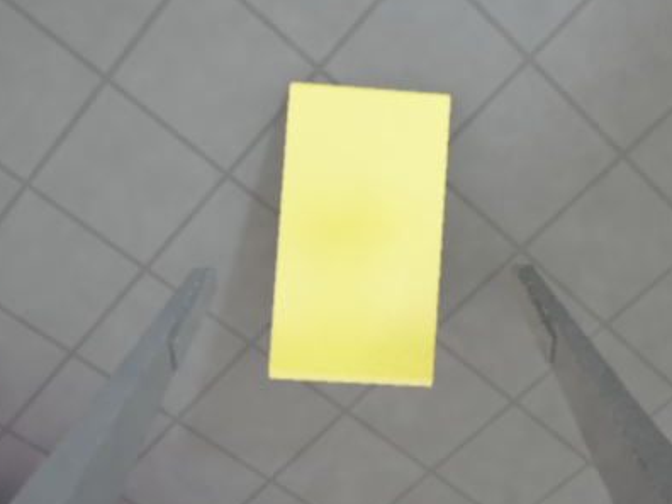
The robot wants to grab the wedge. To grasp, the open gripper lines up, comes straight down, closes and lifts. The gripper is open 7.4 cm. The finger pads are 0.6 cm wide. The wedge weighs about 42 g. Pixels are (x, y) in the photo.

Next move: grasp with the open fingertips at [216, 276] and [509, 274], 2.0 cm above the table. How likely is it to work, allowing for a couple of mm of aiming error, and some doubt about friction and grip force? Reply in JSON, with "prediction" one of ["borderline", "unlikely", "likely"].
{"prediction": "likely"}
